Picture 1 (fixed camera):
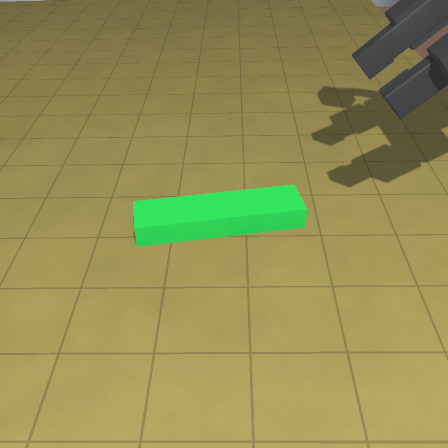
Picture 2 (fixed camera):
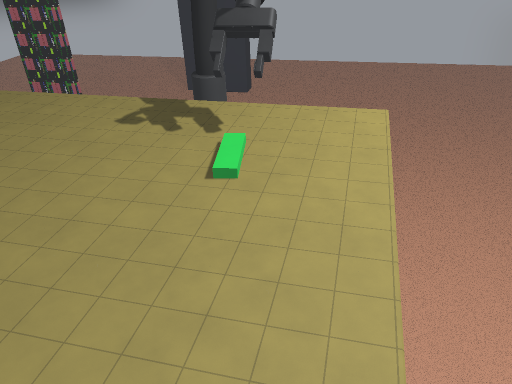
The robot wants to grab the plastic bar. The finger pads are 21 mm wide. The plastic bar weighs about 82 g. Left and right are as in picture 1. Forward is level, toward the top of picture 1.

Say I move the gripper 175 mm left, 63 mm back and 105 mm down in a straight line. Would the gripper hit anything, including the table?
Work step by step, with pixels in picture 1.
Path of the gripper's tip: (373, 84) to (135, 258)
Height above the table: 110 mm to 5 mm
After 173 mm, a finger hits the plastic bar at (188, 210).
Answer: Yes.
